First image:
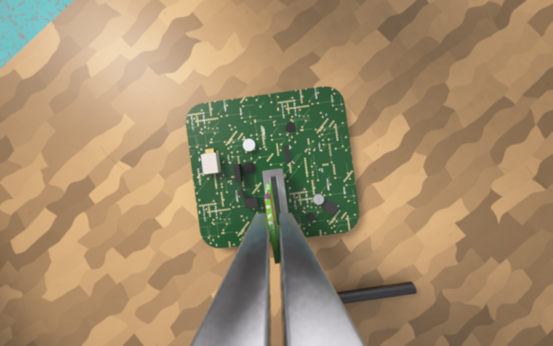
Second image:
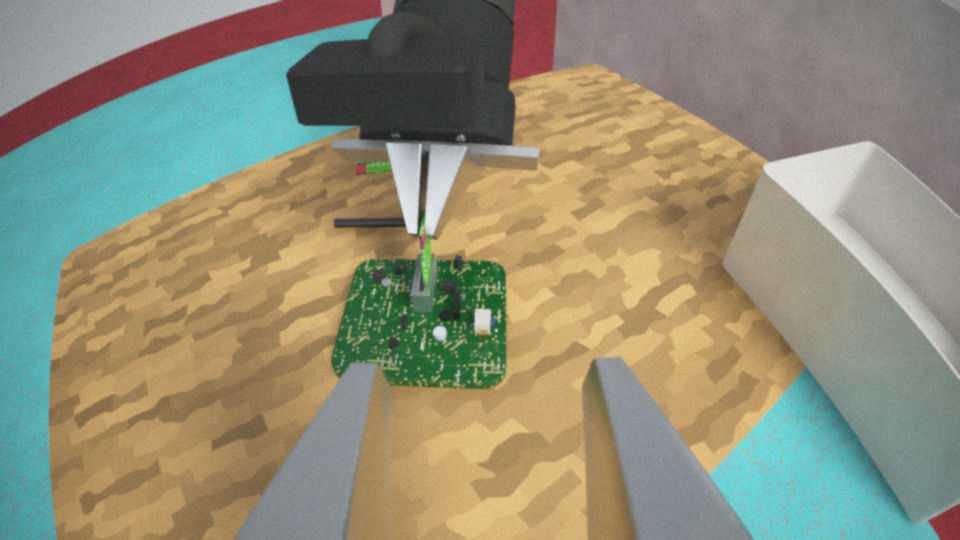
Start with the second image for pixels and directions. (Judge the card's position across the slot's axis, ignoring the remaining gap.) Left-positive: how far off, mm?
-2.7 mm

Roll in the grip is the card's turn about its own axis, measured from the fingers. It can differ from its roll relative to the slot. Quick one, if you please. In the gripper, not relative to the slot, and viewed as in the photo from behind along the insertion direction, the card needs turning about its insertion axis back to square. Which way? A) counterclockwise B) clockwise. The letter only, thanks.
B

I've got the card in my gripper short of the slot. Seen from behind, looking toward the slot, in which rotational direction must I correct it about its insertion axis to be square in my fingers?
Clockwise

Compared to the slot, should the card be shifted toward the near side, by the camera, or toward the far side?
Toward the near side, 1.7 mm.

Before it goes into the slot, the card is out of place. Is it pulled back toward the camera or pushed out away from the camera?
Pushed out

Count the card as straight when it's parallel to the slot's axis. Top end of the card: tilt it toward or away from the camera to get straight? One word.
toward
